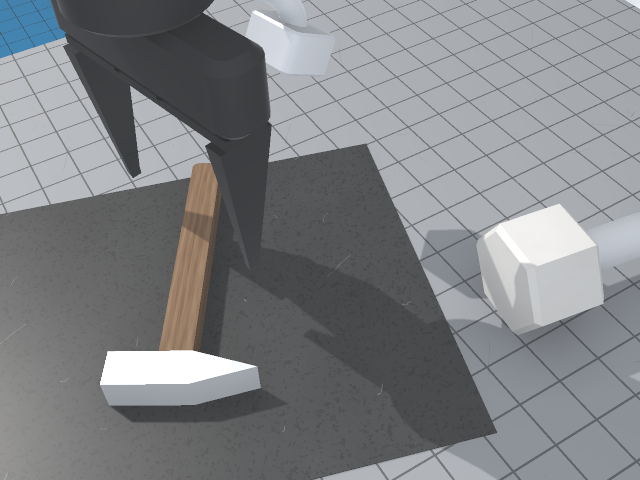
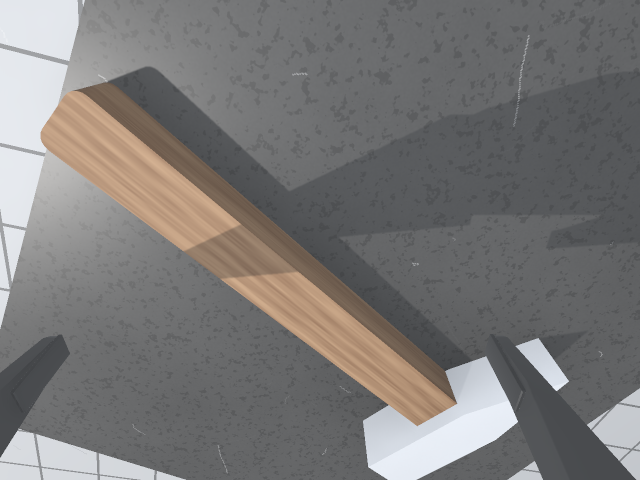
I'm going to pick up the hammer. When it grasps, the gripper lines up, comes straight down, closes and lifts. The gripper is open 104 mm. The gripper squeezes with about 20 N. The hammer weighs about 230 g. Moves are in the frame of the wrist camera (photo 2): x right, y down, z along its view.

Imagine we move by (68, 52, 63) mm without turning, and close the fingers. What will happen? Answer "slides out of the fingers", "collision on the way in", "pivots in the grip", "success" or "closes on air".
success

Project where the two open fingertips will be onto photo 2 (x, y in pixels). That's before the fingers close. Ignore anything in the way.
(332, 428) and (583, 427)

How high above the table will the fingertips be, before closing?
8 mm

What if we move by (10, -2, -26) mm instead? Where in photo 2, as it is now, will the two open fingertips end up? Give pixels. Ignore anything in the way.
(22, 374) and (603, 373)

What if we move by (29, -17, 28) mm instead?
(215, 268) and (539, 268)

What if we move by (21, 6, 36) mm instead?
(197, 334) and (501, 333)
